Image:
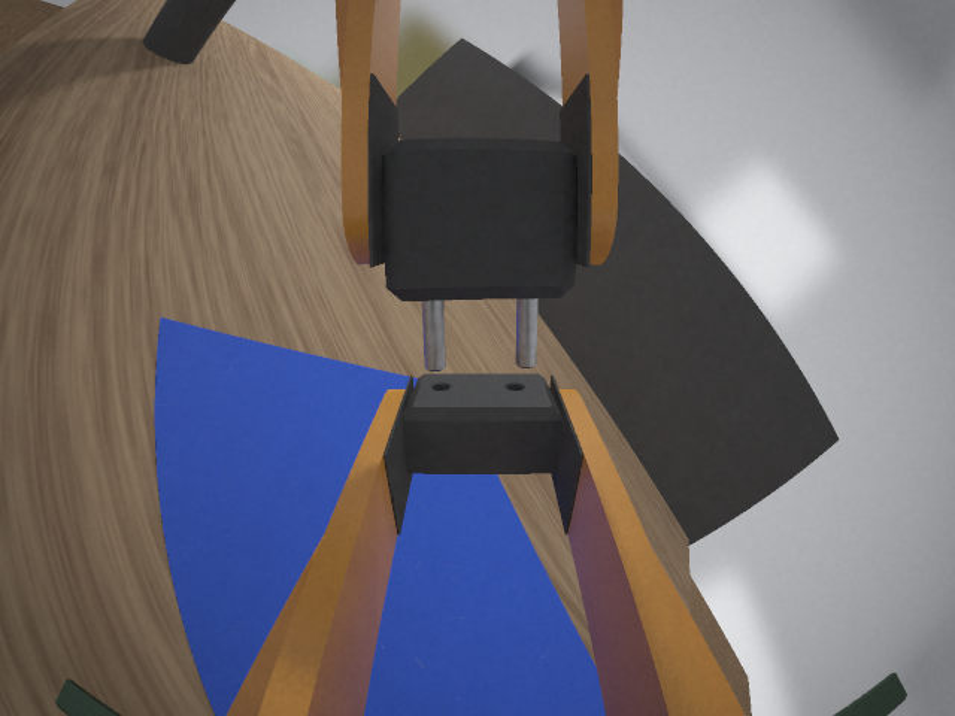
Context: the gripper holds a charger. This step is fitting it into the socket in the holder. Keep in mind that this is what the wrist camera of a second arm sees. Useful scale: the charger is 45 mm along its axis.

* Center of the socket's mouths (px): (478, 386)
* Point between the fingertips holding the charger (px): (479, 260)
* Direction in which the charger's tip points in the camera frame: [0.01, 0.95, 0.31]
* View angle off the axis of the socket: 68°
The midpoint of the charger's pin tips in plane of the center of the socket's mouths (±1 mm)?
No
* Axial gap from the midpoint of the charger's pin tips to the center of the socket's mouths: 10.9 mm
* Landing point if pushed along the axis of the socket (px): (480, 414)
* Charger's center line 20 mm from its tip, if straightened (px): (481, 271)
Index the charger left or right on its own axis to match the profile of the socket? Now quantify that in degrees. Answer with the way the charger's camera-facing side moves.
Left, 4°
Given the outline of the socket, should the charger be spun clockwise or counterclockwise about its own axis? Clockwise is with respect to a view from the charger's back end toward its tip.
Clockwise
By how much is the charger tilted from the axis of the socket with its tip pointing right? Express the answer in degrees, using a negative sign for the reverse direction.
1
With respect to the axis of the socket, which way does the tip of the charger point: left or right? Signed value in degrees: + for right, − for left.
1
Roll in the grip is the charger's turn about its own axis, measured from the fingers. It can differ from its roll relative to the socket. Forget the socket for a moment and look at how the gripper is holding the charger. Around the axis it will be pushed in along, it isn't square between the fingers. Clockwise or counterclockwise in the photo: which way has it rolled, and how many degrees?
counterclockwise, 4 degrees
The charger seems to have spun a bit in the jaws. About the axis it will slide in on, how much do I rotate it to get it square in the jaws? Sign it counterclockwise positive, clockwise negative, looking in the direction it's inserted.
-4°
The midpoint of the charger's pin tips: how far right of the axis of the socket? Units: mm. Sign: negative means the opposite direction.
0.7
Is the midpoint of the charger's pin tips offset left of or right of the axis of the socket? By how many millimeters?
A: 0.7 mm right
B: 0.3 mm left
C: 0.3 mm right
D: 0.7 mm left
A
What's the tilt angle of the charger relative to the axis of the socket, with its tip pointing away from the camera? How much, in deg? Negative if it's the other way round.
0
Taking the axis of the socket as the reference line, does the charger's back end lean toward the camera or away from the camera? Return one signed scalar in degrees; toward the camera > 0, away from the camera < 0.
0
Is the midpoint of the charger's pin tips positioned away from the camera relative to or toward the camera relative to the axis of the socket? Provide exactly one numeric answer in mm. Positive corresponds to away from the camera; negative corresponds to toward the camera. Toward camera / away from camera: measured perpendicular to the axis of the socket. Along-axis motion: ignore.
-16.0
